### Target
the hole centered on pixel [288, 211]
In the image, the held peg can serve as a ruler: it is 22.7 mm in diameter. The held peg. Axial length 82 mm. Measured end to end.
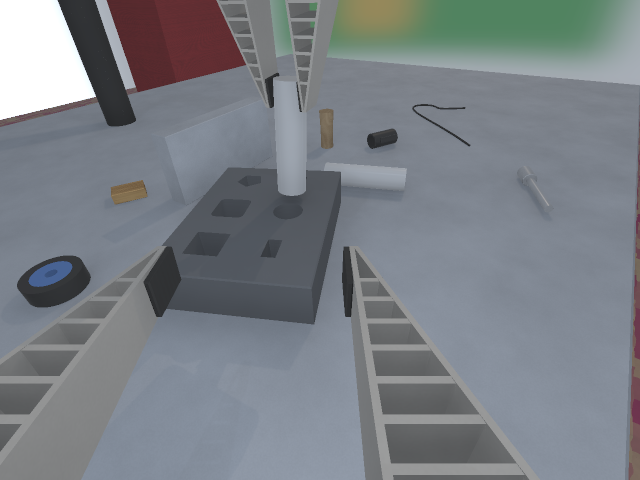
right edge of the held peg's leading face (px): [306, 189]
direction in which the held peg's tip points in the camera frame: [-0.03, 0.83, 0.56]
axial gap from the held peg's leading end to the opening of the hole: 8 mm
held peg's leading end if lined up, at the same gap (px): [287, 202]
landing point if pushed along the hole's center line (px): [292, 197]
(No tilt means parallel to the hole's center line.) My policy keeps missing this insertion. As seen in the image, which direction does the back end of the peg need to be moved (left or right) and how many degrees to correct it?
Left, 4 degrees
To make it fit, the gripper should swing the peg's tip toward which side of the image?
Right
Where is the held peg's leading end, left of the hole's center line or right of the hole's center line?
right
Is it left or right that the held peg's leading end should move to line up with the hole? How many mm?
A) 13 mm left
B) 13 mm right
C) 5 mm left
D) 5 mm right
C
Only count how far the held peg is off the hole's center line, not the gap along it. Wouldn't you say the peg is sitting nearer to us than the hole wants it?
No
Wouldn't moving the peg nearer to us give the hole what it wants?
Yes
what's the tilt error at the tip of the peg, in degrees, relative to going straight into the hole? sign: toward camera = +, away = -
+2°
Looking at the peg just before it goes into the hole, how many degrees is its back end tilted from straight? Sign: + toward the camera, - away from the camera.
-2°
